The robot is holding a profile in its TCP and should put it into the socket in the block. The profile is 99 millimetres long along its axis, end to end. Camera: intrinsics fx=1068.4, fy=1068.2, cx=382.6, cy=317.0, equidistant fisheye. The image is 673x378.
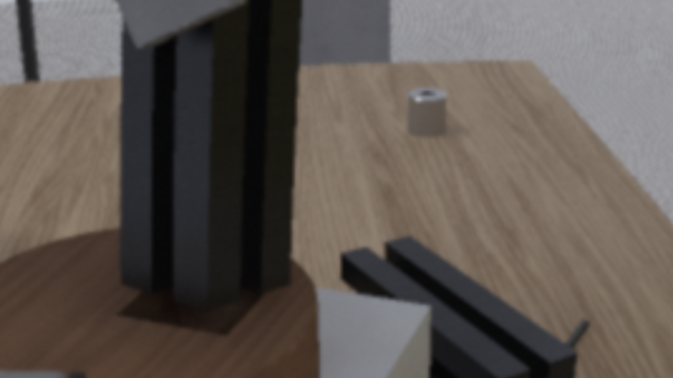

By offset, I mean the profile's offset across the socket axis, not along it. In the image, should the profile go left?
Yes
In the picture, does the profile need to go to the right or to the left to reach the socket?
It needs to go to the left.
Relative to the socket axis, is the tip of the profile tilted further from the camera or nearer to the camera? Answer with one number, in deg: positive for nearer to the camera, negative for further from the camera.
10
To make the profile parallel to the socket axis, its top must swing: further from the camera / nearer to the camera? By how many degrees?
nearer, 10 degrees
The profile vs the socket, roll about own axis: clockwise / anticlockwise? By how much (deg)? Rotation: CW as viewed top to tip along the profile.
clockwise, 17 degrees
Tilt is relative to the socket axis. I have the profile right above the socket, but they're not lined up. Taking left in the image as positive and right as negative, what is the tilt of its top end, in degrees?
-5°
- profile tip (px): [205, 284]
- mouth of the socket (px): [198, 296]
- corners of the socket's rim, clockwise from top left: [115, 315], [174, 262], [278, 279], [226, 335]
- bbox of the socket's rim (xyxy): [115, 262, 278, 335]
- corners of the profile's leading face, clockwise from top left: [120, 284], [204, 261], [290, 285], [207, 311]
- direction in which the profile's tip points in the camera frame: [-0.06, 0.95, 0.32]
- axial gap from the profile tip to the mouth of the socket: 3.9 mm
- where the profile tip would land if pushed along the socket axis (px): [206, 298]
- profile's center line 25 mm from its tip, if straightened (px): [198, 191]
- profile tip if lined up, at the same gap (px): [197, 282]
